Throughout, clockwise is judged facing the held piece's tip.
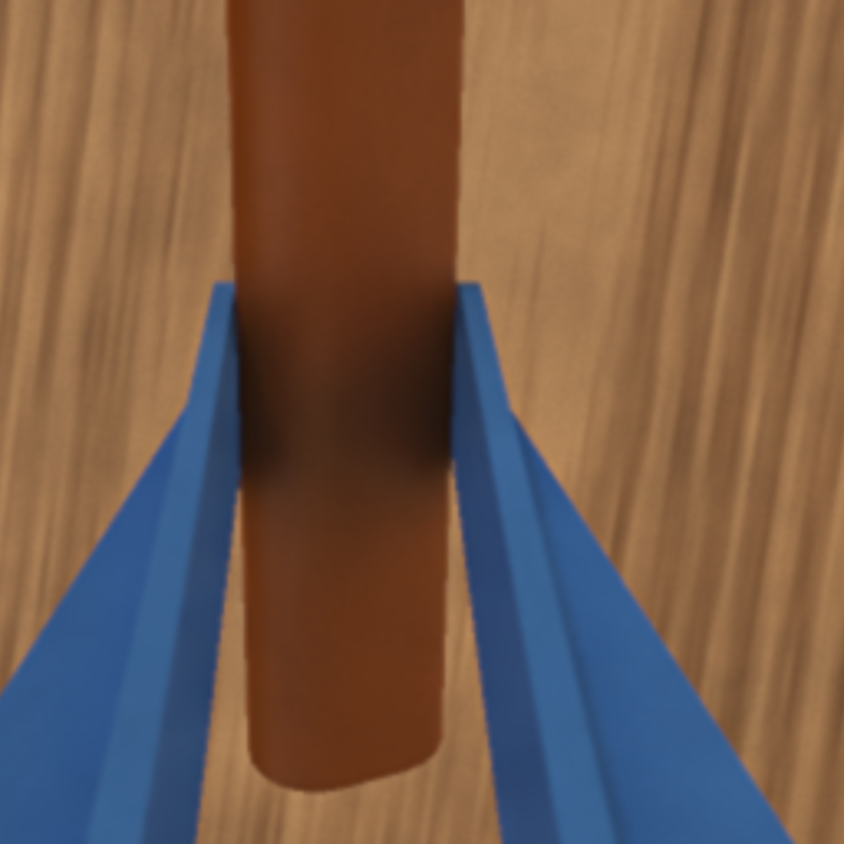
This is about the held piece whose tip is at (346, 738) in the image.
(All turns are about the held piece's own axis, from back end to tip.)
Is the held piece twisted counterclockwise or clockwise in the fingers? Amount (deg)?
22° clockwise
